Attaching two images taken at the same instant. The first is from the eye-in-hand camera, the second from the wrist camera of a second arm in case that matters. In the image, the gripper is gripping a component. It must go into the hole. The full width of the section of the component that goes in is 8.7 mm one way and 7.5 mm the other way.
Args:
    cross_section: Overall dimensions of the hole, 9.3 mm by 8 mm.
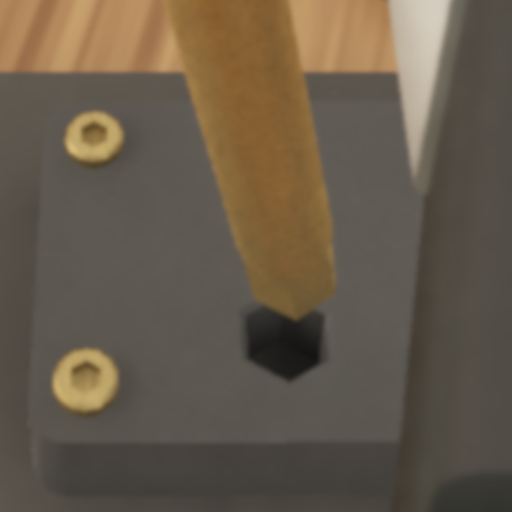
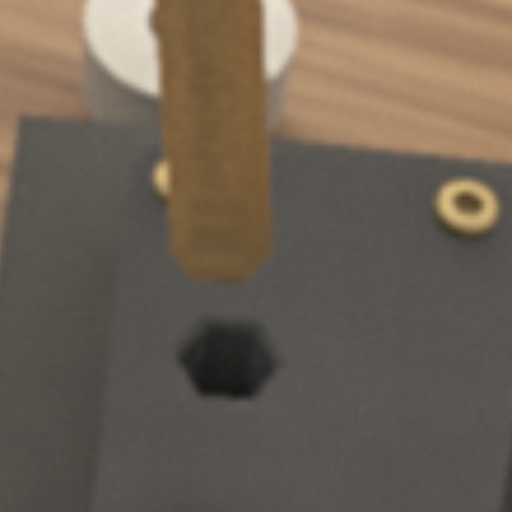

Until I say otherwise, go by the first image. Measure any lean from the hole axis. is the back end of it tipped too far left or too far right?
left

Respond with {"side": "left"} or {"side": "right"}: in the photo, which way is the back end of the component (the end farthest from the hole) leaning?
{"side": "left"}

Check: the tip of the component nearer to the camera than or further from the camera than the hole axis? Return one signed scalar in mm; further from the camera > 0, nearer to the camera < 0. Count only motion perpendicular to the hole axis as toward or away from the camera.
-1.7

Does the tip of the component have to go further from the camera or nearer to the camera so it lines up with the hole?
further

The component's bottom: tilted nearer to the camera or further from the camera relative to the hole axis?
further

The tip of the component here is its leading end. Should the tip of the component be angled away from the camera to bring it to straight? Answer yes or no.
no
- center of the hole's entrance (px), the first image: (287, 334)
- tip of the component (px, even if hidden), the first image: (294, 275)
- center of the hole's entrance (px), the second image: (228, 358)
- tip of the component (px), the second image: (221, 257)
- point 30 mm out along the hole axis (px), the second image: (258, 139)
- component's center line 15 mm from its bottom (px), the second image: (214, 119)
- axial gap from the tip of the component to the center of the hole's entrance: 14.2 mm
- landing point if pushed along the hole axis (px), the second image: (209, 354)
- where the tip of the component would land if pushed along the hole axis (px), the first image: (285, 350)
